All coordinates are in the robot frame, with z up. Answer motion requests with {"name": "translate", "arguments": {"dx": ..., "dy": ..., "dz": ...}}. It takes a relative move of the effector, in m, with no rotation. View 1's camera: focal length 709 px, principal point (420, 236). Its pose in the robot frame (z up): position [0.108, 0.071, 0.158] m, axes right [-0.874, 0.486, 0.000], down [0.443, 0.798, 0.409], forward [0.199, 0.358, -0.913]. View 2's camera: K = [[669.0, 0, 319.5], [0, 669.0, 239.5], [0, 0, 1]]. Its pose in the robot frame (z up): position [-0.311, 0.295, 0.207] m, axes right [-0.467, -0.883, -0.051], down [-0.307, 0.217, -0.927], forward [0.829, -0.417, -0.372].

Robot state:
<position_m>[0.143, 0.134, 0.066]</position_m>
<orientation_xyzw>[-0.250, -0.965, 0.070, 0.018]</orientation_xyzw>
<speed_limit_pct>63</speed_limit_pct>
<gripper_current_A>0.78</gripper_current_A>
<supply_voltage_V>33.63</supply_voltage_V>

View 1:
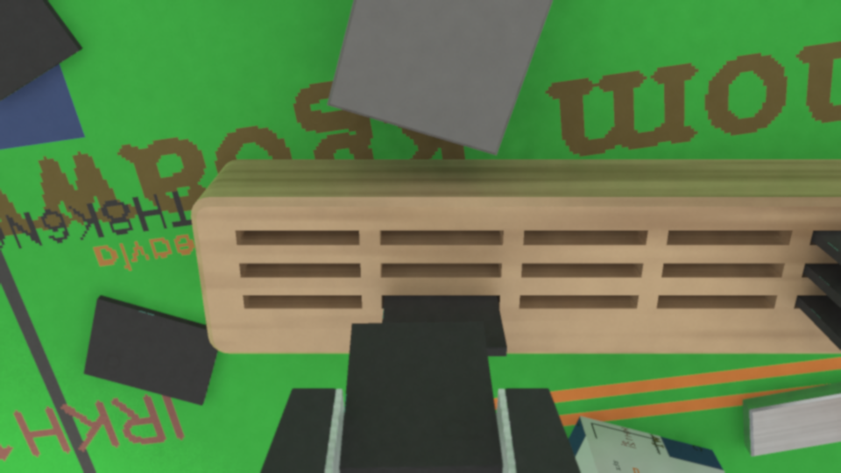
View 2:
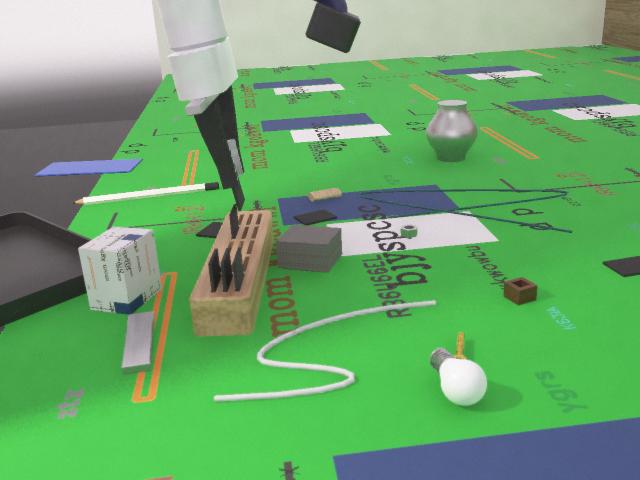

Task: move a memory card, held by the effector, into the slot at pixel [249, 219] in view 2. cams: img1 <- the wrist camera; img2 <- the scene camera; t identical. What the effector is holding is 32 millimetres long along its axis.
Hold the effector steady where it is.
{"name": "translate", "arguments": {"dx": 0.000, "dy": 0.000, "dz": 0.000}}
